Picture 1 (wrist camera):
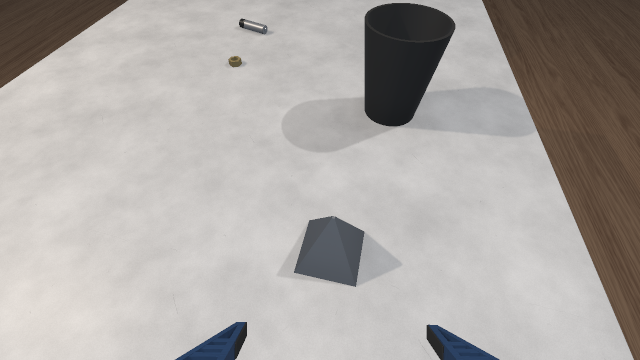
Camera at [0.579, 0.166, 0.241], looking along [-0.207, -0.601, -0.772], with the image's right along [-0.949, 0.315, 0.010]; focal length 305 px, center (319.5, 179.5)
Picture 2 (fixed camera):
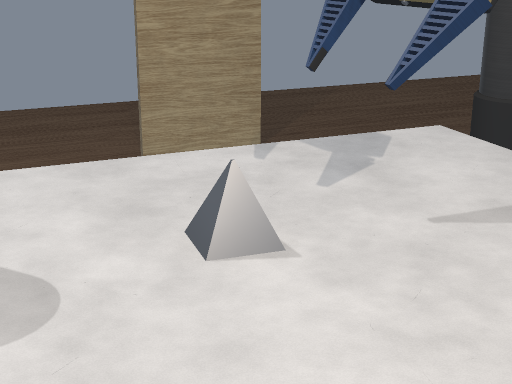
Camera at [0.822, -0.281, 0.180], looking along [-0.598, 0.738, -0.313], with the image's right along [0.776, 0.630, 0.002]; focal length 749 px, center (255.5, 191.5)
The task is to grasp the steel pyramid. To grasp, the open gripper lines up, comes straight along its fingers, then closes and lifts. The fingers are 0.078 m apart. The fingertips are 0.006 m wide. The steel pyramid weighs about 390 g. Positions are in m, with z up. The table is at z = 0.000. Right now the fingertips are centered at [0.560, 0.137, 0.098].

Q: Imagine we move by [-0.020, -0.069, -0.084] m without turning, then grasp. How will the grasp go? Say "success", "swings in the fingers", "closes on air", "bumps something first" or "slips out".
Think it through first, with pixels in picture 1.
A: Open fingertips: [276, 258] and [373, 260]
Their height above the table: 0.013 m
Way in: clear.
The fingers overlap it by 0.010 m from their tips.
They meet a corner or a slope.
That's too steep for friction to hold.
Answer: slips out

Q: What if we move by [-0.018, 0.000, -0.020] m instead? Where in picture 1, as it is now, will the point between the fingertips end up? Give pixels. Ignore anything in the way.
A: [368, 328]

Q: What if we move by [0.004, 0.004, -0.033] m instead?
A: [327, 357]
